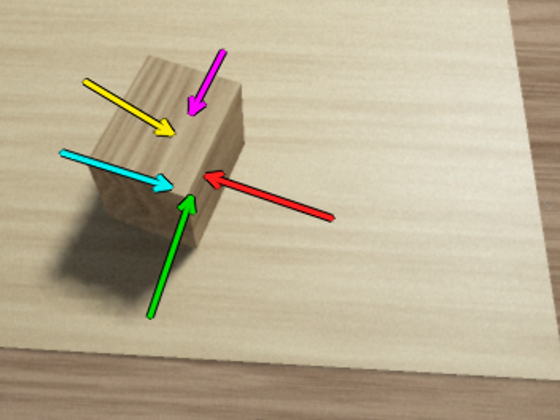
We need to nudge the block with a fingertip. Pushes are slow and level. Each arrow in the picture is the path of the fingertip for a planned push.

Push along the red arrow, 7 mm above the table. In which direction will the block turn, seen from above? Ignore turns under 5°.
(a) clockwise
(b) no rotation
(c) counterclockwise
b
